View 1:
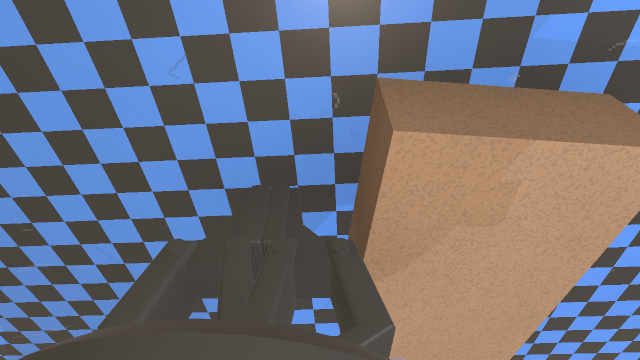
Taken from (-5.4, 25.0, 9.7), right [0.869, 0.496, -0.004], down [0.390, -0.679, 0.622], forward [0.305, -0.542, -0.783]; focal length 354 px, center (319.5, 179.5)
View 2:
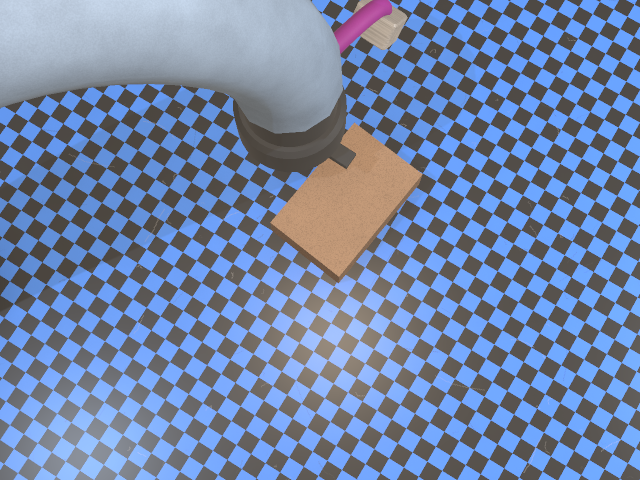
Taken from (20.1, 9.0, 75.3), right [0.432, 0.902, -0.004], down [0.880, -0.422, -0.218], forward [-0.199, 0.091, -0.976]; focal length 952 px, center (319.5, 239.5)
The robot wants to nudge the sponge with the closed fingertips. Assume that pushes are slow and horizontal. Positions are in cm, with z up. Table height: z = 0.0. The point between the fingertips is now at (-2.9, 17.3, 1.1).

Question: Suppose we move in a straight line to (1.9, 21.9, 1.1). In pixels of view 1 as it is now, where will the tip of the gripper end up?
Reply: (481, 166)

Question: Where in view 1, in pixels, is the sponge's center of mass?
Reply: (453, 246)

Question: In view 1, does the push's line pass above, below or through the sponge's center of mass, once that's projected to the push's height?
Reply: Above it

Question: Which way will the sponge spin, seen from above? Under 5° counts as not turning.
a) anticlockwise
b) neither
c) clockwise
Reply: c

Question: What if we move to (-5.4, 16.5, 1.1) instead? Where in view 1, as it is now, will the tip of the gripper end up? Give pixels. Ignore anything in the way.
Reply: (190, 191)
